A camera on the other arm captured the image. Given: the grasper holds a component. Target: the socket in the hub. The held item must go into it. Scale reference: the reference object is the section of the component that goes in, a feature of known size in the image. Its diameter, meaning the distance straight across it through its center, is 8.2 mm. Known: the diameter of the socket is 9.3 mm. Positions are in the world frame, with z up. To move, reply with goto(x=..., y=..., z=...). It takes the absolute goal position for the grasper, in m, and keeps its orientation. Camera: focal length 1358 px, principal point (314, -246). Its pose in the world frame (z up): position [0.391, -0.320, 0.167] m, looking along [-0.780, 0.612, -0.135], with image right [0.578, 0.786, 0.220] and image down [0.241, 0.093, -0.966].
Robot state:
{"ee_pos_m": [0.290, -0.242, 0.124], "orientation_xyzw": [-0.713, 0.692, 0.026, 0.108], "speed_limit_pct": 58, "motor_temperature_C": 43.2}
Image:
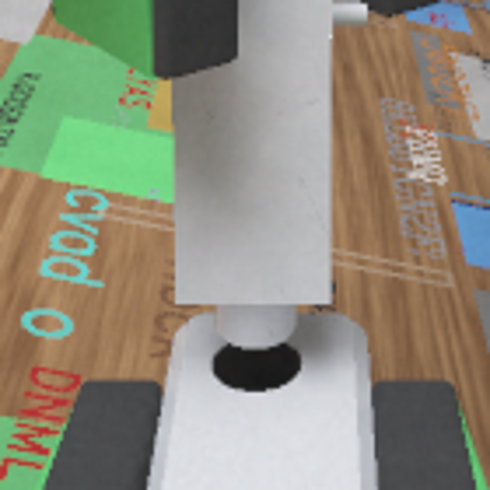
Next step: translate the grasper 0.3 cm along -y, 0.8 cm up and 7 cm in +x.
goto(x=0.360, y=-0.245, z=0.132)
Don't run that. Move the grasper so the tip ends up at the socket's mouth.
goto(x=0.290, y=-0.241, z=0.120)
